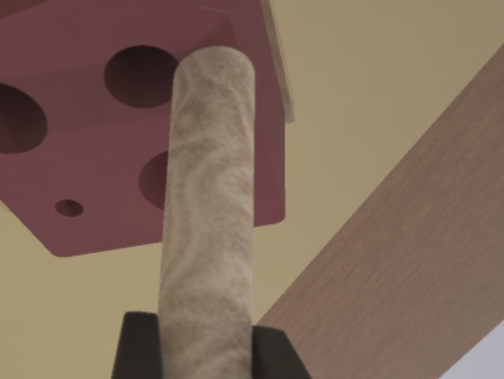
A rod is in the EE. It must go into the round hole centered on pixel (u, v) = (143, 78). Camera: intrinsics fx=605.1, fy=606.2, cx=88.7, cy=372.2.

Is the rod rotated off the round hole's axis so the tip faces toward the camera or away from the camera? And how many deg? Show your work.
If it were straight, the rod would be seen about 44° from end-on
It's seen about 44° from end-on
Its tail end leans 44 - 44 = 0°
=> 0°

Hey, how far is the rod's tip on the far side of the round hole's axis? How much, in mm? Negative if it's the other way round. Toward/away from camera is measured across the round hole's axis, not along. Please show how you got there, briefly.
Tip at x=213, y=79, round hole at x=143, y=78
Gap along the axis ≈ 0.2 mm
Pushed straight in, it lands at x=213, y=79
Its miss has a component of 0.5 px toward the camera
Scale that way ≈ 3.24 px/mm
Offset = 0.5 / 3.24 = 0.2 mm
=> -0.2

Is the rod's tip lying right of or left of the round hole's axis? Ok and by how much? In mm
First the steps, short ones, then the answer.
Tip at x=213, y=79, round hole at x=143, y=78
Gap along the axis ≈ 0.2 mm
Pushed straight in, it lands at x=213, y=79
Its miss has a component of 70.5 px right
Scale that way ≈ 4.09 px/mm
Offset = 70.5 / 4.09 = 17.2 mm
=> Right, 17.2 mm
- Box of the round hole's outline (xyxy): [103, 45, 183, 108]
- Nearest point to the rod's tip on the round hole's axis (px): x=143, y=79
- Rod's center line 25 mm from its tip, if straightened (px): x=210, y=163
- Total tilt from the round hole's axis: 0°
